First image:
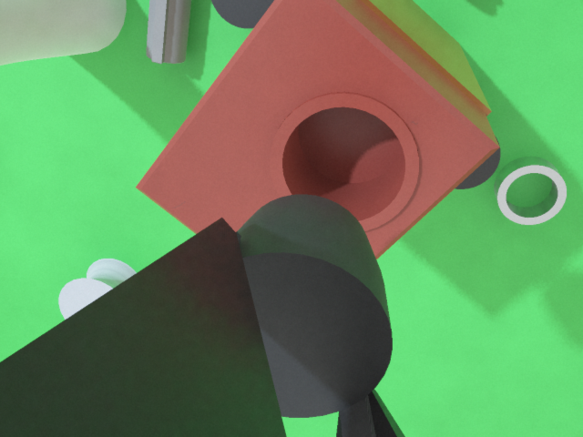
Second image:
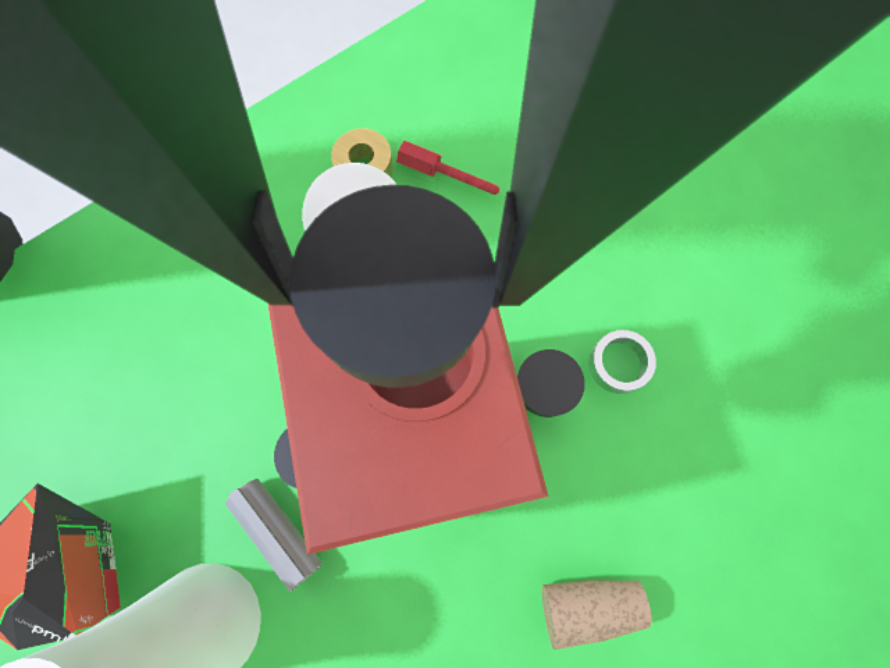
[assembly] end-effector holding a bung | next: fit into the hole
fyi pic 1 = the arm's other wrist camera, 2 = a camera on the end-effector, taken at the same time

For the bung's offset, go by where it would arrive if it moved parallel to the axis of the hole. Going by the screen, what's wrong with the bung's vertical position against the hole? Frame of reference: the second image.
It's low
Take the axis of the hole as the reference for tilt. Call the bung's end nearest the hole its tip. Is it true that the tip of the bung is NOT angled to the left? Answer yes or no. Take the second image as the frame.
no
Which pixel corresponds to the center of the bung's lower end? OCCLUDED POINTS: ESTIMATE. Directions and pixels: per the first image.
(304, 252)
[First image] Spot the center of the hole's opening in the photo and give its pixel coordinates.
(342, 167)
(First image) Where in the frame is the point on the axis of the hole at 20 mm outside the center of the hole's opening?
(335, 198)
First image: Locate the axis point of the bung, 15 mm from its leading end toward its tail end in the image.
(296, 295)
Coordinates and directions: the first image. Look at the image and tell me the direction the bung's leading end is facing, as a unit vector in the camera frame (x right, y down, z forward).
[0.12, -0.46, 0.88]
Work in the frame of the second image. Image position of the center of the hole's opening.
(416, 351)
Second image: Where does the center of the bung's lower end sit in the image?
(400, 325)
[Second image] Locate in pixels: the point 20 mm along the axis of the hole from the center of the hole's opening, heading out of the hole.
(411, 333)
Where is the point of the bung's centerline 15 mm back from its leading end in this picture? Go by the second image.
(397, 302)
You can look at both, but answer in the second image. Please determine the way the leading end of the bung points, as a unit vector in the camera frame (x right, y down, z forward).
[-0.04, 0.27, 0.96]
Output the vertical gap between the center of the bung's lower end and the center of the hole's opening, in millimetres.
42.9
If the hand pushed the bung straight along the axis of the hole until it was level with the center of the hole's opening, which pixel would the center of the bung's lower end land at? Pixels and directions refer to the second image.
(413, 366)
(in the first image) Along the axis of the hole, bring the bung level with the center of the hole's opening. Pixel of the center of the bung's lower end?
(328, 173)
